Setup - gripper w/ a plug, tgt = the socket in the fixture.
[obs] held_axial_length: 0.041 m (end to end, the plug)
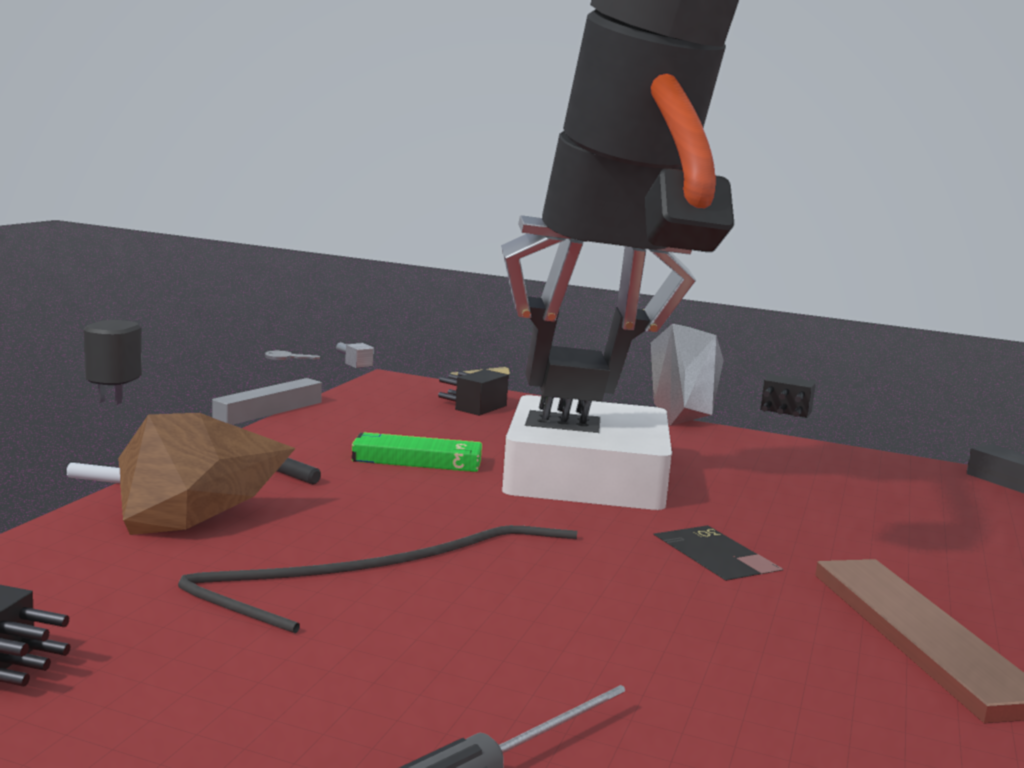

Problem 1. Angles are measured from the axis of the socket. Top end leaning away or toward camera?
toward

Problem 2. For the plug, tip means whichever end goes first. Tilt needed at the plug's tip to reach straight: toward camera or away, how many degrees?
Toward, 13°
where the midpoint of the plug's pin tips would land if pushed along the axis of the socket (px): (561, 420)
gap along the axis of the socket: 3 mm

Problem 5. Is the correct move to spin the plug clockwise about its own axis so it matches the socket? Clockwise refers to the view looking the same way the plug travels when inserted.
yes
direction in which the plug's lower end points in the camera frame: [-0.19, 0.86, 0.47]
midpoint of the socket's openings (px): (563, 420)
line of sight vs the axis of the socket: 74°

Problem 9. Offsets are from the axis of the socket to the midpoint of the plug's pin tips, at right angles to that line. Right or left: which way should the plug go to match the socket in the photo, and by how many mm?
Right, 1 mm

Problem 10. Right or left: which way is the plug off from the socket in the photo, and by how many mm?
Left, 1 mm

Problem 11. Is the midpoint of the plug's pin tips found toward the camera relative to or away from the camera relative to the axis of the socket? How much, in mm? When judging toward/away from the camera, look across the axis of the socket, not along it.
0 mm
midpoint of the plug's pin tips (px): (562, 415)

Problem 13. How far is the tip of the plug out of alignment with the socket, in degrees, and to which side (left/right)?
8 degrees, left
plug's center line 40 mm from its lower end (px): (576, 358)
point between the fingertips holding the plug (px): (569, 383)

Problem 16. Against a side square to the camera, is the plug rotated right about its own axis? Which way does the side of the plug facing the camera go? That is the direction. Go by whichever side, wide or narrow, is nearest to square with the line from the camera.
yes
